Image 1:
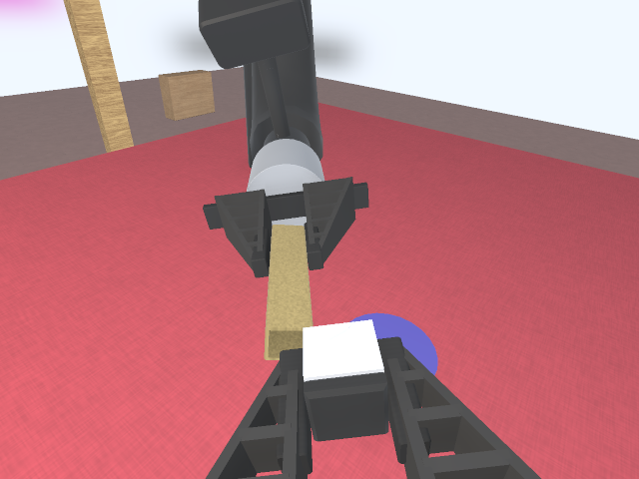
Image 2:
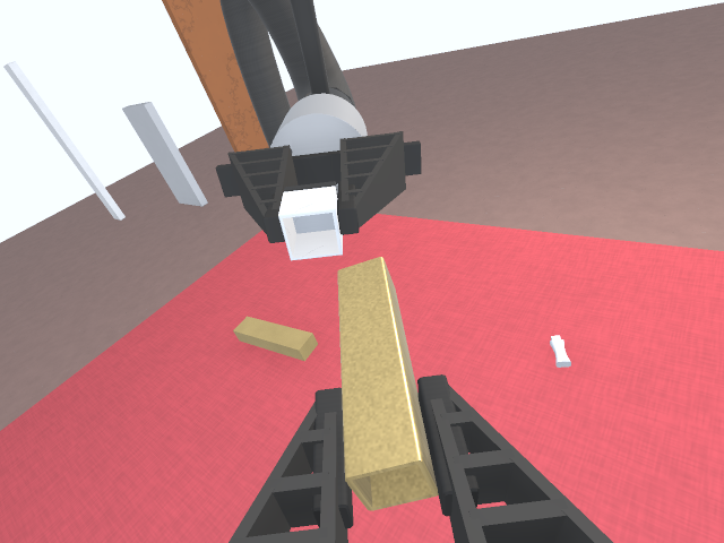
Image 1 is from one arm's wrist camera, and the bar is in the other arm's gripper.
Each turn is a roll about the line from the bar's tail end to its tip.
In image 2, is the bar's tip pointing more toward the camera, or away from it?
Away
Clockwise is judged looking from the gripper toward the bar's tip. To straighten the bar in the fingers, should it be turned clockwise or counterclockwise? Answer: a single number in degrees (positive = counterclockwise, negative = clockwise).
-13
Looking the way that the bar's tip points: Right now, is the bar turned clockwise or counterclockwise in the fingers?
Counterclockwise
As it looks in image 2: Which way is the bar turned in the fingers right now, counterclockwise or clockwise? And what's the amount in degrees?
Counterclockwise, 13°
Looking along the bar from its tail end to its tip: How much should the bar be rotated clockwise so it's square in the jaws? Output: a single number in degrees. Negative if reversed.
13
